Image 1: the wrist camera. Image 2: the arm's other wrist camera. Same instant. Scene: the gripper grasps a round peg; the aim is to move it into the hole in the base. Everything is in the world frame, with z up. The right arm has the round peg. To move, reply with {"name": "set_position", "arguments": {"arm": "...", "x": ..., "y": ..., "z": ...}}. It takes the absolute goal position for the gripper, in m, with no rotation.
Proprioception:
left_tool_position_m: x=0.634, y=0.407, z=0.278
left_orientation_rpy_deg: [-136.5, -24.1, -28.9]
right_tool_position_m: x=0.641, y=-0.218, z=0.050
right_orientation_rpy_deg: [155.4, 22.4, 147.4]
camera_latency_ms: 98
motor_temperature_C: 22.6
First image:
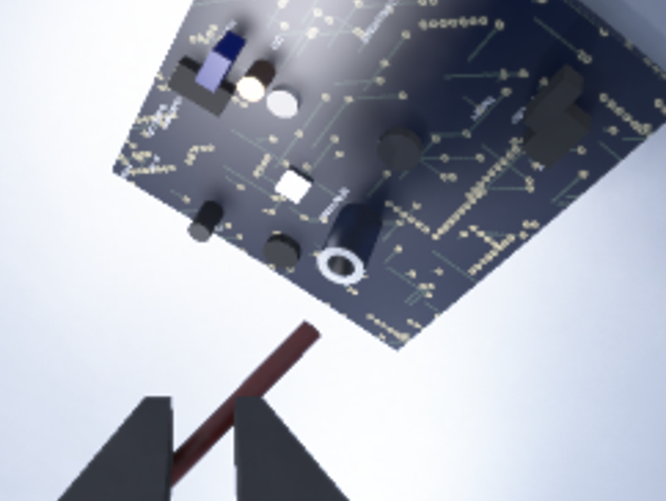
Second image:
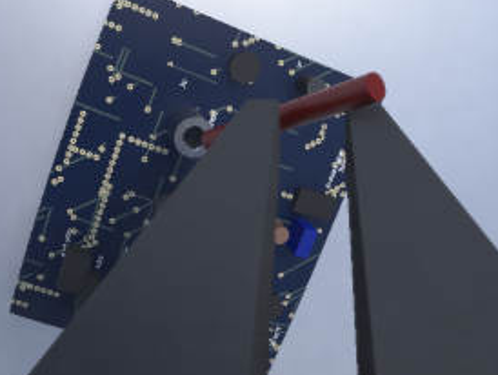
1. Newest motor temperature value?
22.6 C
